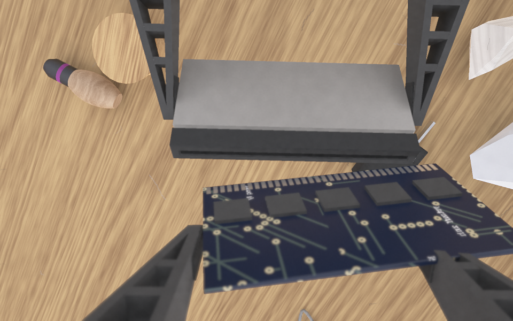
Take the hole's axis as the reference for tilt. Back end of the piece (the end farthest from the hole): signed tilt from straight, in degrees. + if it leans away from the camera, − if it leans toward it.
-30°
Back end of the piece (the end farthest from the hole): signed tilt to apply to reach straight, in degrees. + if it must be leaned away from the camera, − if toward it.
30°
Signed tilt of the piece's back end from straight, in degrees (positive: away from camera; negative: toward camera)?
-30°
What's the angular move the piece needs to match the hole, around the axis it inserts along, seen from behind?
2 degrees clockwise
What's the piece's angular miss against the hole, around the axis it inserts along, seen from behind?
2 degrees counterclockwise
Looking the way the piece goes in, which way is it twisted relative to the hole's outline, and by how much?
Counterclockwise, 2°
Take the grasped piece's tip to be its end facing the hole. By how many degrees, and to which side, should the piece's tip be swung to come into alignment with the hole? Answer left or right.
12 degrees, right
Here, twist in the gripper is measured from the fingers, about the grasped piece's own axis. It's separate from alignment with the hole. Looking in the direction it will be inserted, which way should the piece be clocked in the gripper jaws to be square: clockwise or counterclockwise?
Clockwise
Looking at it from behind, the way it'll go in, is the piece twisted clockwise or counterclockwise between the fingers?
counterclockwise
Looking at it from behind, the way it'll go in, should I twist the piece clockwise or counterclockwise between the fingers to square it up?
clockwise
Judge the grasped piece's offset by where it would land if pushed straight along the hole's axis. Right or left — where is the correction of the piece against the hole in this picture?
Left
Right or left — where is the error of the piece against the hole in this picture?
Right
